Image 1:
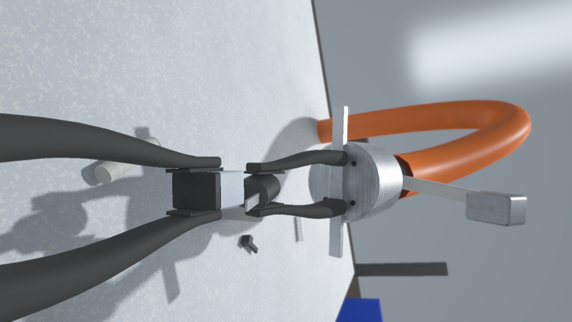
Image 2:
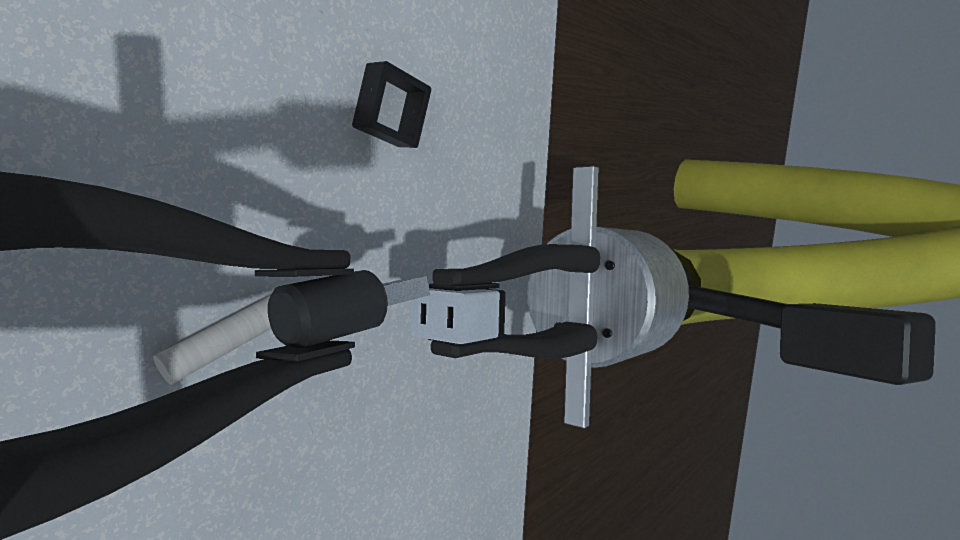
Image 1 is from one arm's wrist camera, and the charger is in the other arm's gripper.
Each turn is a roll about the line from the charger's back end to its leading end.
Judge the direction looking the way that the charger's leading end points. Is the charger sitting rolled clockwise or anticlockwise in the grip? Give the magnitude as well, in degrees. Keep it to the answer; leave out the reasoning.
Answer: Anticlockwise, 5°
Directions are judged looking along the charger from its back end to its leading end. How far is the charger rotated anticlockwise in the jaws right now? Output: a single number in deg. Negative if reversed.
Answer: 5
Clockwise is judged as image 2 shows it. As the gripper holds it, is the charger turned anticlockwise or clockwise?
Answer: Anticlockwise
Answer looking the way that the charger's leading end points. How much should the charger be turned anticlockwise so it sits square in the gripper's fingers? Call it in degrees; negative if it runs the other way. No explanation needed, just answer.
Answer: -5
